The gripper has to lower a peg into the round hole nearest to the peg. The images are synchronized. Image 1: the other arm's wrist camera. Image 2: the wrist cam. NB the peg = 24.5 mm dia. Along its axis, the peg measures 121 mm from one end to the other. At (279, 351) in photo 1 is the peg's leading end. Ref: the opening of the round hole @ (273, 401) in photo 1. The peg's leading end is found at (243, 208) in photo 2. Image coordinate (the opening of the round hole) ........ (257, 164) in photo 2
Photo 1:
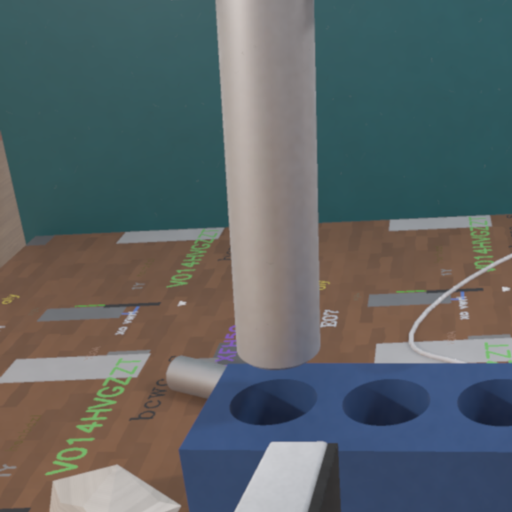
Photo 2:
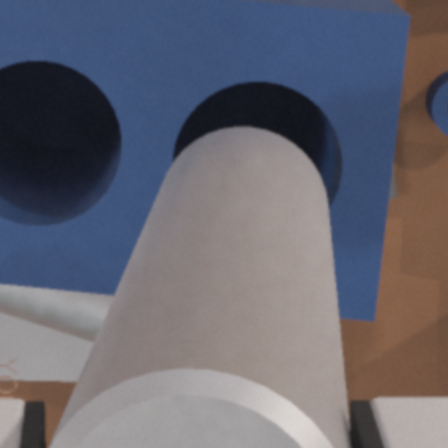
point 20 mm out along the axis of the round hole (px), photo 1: (266, 342)
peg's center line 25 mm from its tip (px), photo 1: (276, 275)
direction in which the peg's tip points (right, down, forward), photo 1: [-0.03, 0.92, 0.40]
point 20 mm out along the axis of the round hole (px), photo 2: (264, 195)
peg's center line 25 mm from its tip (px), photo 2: (237, 246)
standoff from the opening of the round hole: 15 mm
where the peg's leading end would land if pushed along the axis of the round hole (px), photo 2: (238, 184)
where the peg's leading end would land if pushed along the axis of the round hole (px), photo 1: (284, 395)
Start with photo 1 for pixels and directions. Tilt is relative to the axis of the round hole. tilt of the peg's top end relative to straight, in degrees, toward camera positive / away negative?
+3°
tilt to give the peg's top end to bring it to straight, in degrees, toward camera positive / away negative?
-3°
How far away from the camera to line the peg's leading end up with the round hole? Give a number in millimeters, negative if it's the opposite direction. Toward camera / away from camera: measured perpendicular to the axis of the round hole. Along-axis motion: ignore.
-3
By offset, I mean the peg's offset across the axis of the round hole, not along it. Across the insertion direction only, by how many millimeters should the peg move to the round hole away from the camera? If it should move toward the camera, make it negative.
-3 mm
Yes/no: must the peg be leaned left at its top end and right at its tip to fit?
yes
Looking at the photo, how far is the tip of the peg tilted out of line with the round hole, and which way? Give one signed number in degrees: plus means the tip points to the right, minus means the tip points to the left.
-4°
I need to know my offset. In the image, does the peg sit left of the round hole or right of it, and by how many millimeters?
Right of it, 3 mm
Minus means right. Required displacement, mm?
3 mm
